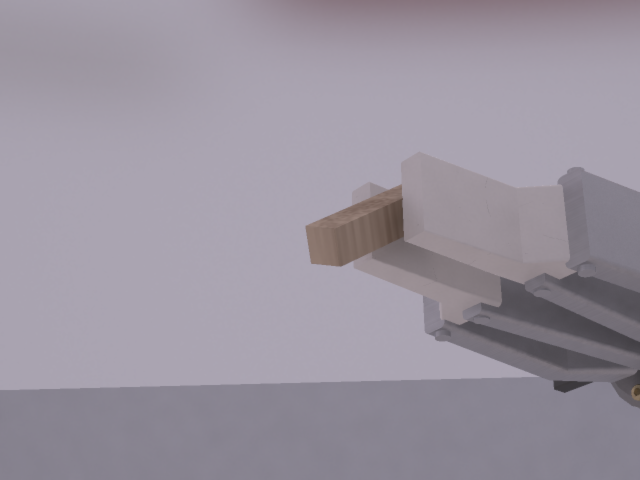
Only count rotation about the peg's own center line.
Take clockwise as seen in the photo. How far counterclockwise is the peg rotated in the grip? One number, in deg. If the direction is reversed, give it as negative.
-26
